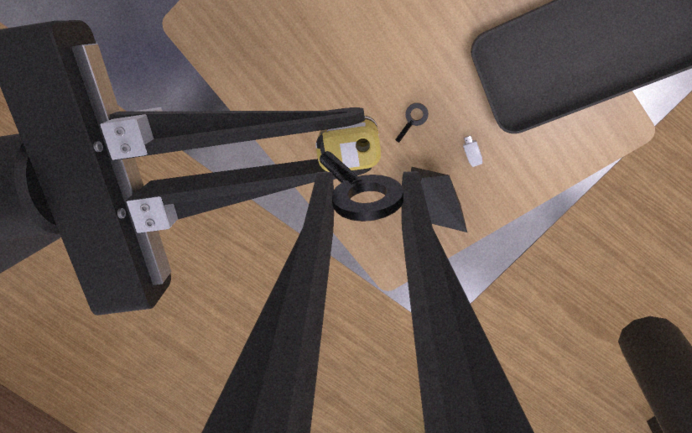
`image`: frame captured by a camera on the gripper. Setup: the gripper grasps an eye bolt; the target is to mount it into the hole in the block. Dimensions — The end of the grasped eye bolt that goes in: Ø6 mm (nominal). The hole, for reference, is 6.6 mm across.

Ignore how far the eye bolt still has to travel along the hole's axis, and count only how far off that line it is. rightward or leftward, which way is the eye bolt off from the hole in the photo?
leftward
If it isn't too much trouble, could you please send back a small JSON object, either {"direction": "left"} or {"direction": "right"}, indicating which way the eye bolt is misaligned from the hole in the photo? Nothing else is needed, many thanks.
{"direction": "left"}
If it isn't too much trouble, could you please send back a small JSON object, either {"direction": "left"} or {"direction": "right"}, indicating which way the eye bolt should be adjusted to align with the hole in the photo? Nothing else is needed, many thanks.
{"direction": "right"}
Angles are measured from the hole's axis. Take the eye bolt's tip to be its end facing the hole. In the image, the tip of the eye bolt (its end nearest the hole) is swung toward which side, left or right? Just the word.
left
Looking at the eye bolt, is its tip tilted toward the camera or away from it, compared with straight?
toward
